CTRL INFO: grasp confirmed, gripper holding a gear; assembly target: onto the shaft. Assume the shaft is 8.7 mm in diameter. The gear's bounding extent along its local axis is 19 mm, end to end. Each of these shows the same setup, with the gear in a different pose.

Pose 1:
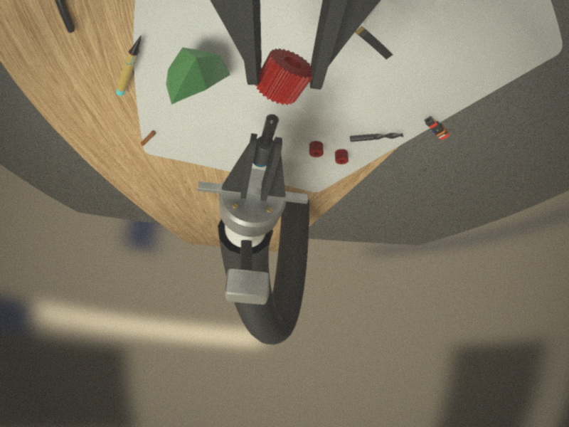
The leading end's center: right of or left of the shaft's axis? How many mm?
Left, 3 mm
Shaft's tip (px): (273, 117)

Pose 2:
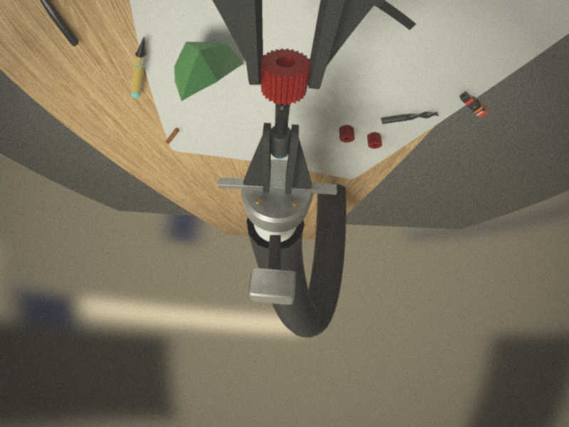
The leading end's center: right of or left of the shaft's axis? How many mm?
0 mm
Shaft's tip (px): (282, 102)

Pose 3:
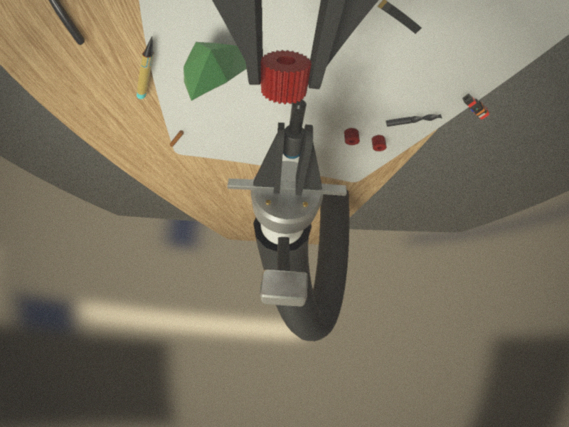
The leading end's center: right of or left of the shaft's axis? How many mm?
Left, 9 mm
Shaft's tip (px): (299, 102)

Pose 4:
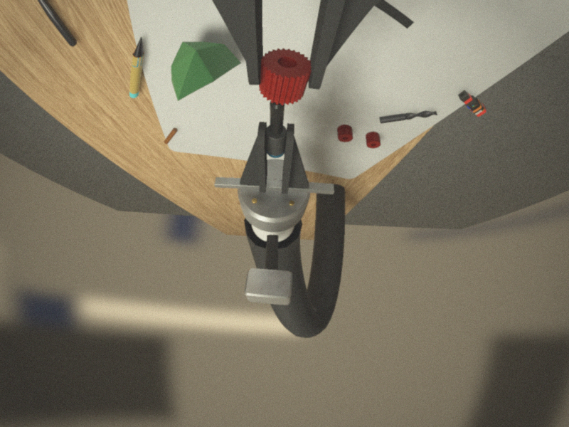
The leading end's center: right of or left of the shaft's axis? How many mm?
Right, 2 mm
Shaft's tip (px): (277, 101)
